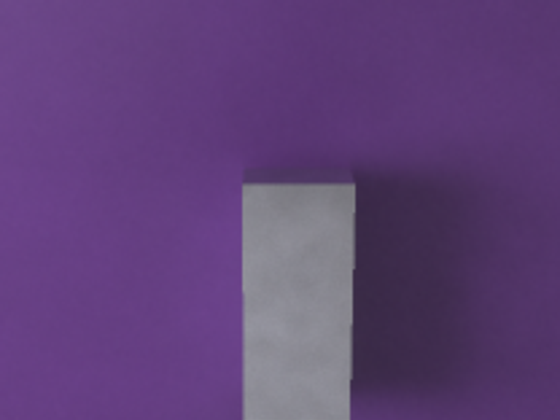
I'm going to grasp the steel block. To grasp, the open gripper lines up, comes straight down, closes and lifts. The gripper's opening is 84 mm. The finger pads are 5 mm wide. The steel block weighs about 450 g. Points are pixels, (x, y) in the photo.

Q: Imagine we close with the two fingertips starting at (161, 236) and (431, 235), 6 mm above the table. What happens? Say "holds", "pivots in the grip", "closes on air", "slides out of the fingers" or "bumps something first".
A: holds
